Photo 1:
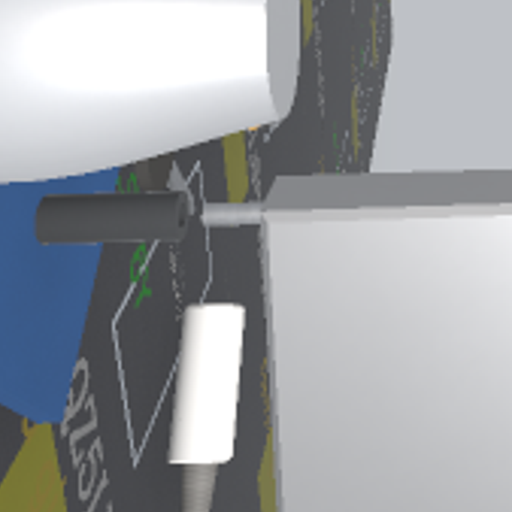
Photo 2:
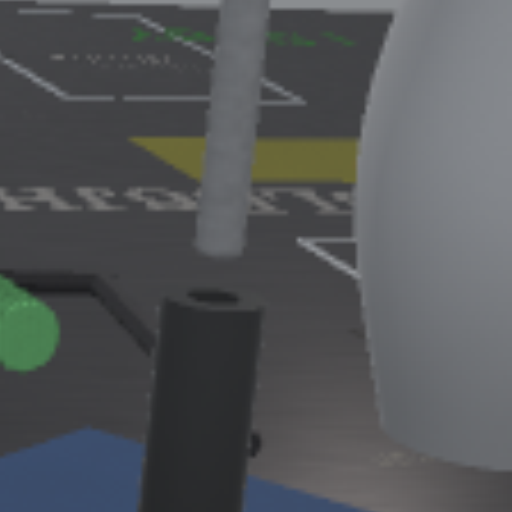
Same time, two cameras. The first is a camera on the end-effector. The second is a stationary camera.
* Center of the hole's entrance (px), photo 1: (182, 215)
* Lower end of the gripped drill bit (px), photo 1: (203, 214)
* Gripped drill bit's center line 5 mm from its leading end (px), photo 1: (229, 213)
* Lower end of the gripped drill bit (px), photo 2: (218, 253)
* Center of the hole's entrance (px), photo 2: (213, 296)
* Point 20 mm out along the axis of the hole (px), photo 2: (238, 73)
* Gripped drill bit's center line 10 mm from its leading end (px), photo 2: (230, 141)
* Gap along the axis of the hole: 4.0 mm
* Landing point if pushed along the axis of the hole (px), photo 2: (213, 296)
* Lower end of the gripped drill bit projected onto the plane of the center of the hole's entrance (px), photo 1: (182, 215)
